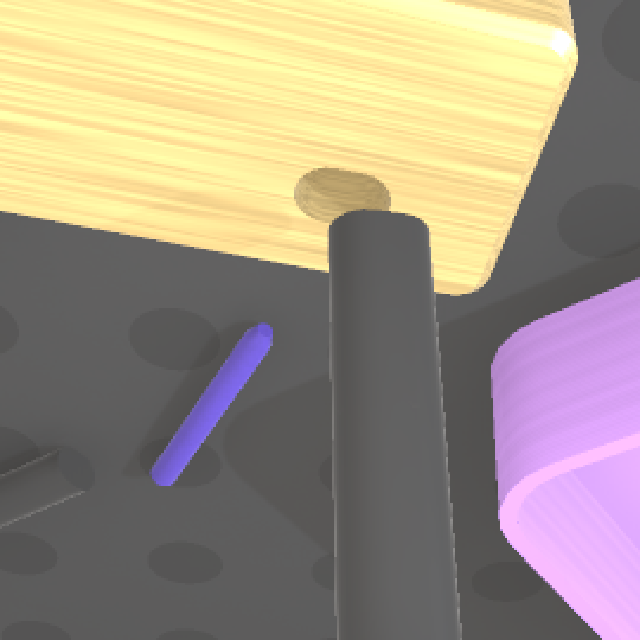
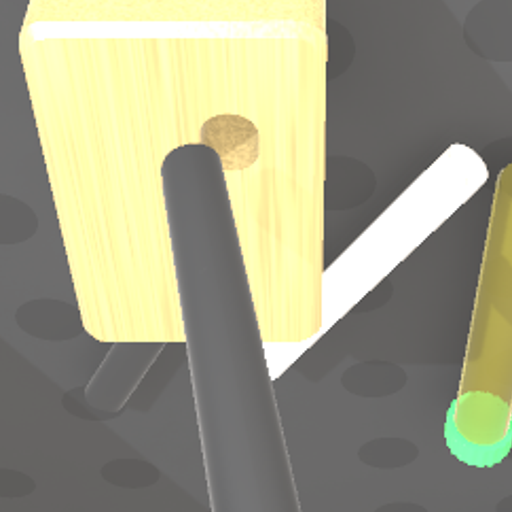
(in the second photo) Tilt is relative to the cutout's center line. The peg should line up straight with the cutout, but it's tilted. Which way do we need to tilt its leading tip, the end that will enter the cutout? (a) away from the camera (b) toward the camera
b
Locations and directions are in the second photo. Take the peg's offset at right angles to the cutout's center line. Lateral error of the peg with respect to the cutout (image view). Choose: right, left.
Left
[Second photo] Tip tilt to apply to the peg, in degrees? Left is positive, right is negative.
-10.8°
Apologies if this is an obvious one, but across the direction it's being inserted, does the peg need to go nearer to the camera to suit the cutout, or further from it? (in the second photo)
further
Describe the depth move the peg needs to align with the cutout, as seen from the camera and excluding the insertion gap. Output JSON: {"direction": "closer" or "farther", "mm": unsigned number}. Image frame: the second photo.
{"direction": "farther", "mm": 2.3}
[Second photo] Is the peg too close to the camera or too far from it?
Too close
